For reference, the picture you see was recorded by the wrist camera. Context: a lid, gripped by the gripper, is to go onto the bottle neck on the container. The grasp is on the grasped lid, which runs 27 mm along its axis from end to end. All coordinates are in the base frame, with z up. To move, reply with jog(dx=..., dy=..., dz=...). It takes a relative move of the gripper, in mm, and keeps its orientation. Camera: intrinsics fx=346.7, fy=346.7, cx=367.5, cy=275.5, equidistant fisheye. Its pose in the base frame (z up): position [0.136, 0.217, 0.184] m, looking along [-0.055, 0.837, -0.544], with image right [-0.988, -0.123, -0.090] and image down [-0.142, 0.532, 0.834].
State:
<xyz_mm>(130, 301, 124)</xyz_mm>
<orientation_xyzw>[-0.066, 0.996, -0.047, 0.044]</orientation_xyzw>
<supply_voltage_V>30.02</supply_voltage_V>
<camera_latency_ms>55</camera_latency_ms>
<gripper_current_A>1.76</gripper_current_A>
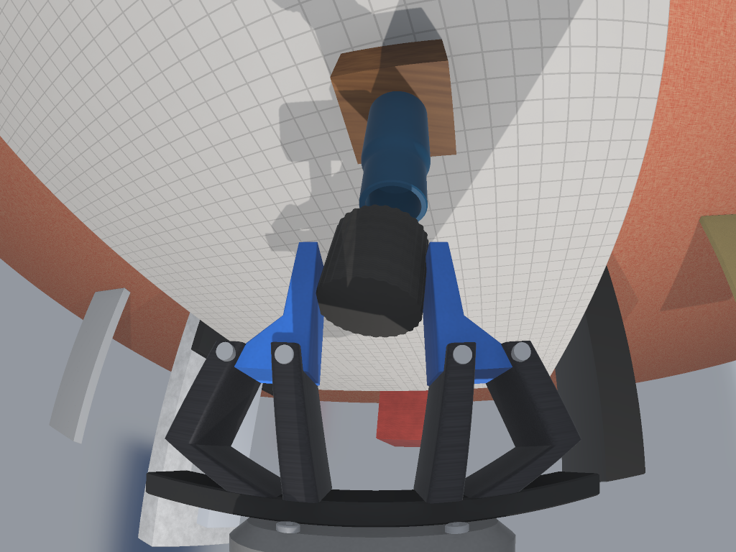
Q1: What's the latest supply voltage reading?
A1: 30.02 V

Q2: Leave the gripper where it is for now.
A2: jog(dx=0, dy=0, dz=0)

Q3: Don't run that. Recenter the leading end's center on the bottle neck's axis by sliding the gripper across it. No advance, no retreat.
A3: jog(dx=-3, dy=2, dz=0)
